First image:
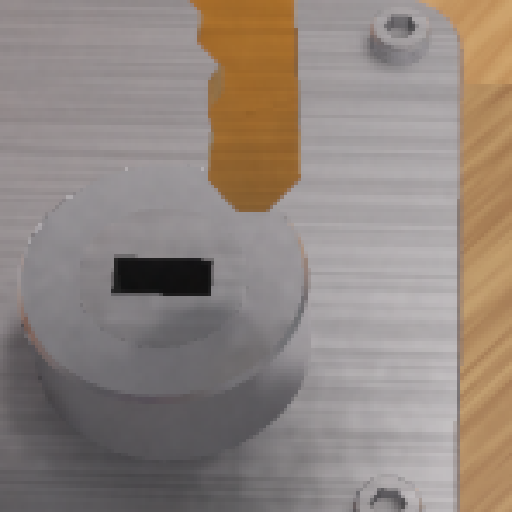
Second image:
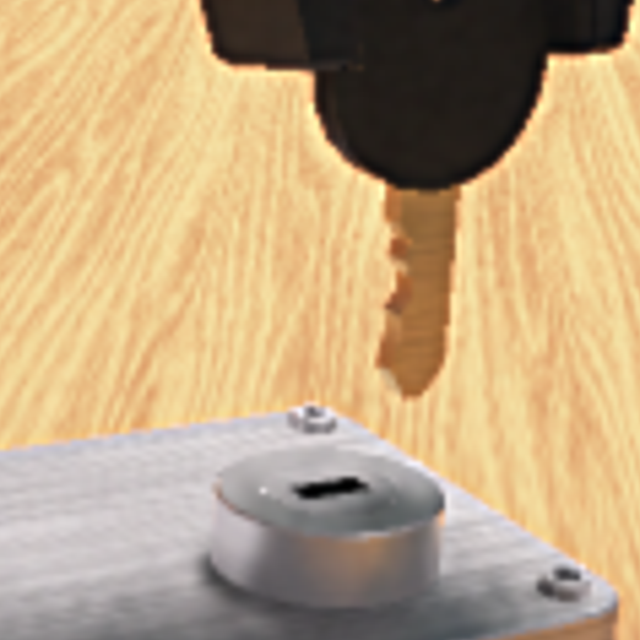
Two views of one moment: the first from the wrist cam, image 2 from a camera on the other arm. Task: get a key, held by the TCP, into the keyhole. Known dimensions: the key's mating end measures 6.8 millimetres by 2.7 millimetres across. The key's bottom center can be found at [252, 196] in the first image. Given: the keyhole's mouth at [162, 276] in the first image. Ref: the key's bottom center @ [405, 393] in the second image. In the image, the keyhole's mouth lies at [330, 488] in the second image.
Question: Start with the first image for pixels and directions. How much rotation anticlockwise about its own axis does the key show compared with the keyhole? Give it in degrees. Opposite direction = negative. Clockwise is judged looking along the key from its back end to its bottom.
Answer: 2
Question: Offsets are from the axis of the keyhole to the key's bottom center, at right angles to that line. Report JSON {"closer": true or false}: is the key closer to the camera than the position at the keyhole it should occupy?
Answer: {"closer": true}
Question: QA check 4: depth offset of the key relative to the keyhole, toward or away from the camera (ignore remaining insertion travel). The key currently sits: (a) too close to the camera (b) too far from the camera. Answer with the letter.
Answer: a
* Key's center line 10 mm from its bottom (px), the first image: [243, 76]
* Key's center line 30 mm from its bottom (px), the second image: [430, 84]
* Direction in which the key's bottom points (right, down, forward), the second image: [-0.08, 0.96, 0.25]
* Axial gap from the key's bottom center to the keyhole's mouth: 8.8 mm
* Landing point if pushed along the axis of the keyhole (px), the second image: [398, 480]
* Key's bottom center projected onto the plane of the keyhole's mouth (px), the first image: [259, 285]
